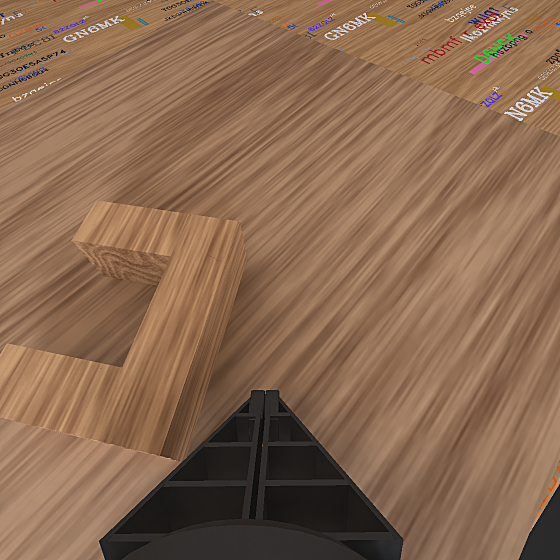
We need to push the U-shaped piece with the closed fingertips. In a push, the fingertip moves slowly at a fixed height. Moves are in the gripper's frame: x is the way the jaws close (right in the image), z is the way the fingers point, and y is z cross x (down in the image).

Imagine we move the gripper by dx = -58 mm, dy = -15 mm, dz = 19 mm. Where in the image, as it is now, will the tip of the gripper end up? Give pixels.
(140, 347)

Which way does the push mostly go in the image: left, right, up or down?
left

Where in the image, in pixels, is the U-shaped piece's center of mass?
(149, 320)

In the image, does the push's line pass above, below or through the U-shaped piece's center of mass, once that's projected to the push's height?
Below it

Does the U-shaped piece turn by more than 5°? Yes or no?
Yes

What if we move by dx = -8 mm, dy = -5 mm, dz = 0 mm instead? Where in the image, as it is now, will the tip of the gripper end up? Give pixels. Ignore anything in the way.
(245, 391)
